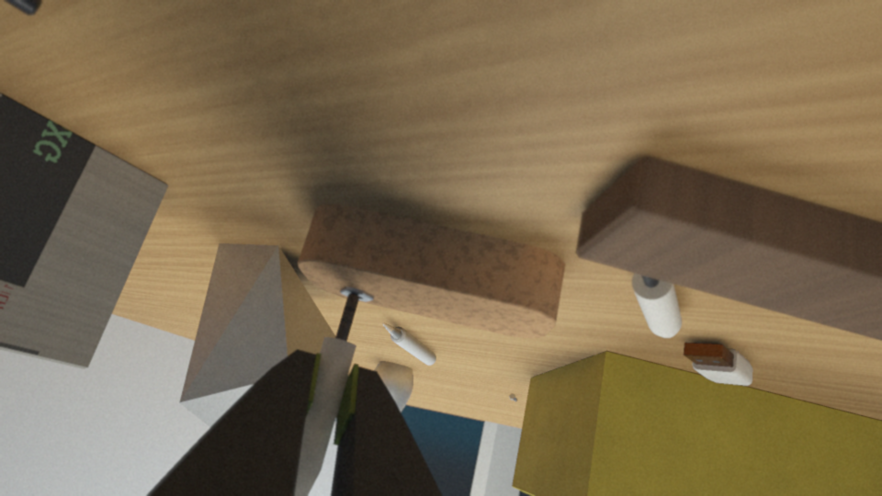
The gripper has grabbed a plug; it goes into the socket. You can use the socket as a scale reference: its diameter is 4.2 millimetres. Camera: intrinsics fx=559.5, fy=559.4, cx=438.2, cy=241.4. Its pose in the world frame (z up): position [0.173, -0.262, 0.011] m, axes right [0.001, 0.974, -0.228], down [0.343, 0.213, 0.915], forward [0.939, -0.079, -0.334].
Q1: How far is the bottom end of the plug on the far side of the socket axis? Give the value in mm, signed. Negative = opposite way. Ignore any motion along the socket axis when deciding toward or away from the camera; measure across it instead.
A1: -3

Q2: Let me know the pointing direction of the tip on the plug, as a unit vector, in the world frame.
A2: [0.00, 0.00, -1.00]

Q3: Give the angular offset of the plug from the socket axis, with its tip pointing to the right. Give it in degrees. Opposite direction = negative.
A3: 0

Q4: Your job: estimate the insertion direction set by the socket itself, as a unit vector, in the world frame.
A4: [0.00, 0.00, -1.00]

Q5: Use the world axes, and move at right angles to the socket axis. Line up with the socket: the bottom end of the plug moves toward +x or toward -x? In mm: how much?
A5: +x, 3 mm

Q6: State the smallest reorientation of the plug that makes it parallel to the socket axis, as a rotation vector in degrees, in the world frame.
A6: [0, 0, 0]
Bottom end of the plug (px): (354, 294)
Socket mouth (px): (356, 296)
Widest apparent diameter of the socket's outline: 15 px
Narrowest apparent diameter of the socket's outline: 3 px
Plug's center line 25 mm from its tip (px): (328, 381)
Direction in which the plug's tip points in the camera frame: [0.23, -0.91, 0.33]
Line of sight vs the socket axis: 78 deg
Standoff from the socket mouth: 0 mm
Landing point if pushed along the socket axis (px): (354, 293)
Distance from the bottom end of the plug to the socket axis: 3 mm
